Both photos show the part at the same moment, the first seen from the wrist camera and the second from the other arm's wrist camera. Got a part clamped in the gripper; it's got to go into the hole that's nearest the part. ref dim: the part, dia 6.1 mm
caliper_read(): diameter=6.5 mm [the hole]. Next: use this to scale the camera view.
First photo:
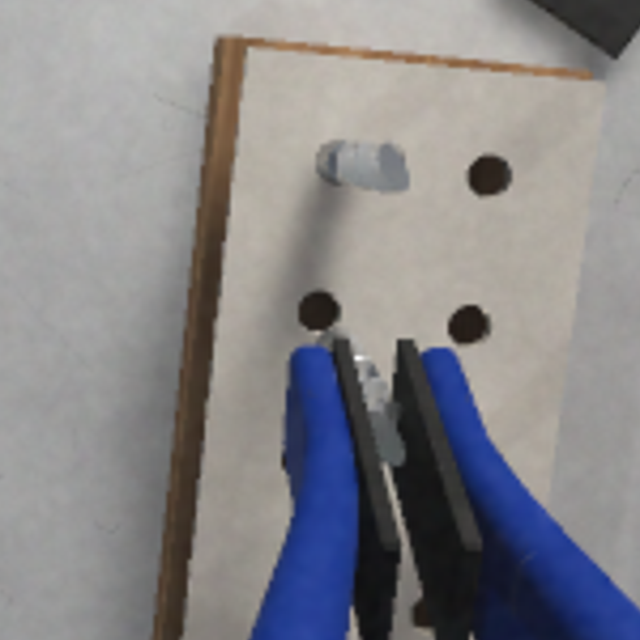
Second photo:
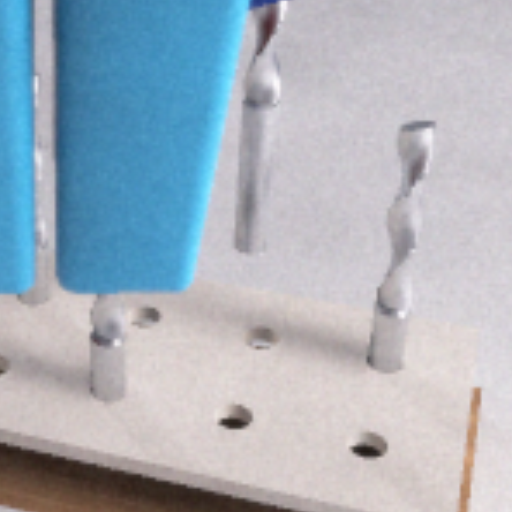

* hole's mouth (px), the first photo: (319,312)
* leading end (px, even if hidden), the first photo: (336,348)
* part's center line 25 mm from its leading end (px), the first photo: (351,376)
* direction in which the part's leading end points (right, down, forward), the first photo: [0.07, -0.14, 0.99]
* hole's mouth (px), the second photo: (260,338)
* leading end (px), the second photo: (250,248)
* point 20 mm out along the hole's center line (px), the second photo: (266,249)
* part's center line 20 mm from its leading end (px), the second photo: (257,147)
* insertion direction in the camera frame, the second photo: [0.05, 0.84, 0.55]
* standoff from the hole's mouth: 19.9 mm
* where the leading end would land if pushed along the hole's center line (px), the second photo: (245,335)
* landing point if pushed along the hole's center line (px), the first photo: (318,331)

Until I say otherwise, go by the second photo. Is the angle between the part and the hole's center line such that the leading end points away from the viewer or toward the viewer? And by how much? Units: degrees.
3.6 degrees toward

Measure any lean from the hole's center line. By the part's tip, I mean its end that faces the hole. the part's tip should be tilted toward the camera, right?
no

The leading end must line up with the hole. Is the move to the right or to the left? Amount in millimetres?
2.8 mm right
